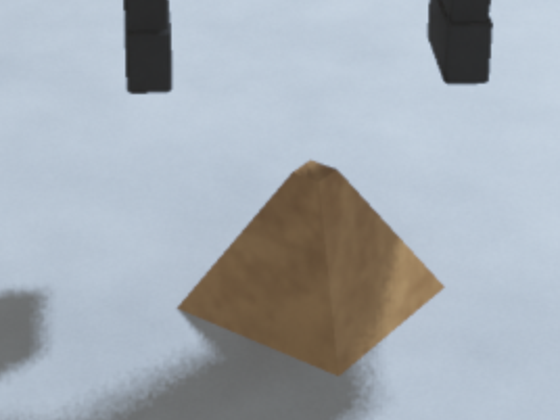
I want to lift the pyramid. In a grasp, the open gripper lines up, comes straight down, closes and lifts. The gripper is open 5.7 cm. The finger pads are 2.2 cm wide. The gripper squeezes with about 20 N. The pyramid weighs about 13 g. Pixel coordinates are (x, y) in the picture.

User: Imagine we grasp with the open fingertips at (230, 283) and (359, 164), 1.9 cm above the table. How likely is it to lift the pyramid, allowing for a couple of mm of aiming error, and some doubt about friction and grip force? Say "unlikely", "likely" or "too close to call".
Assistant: too close to call
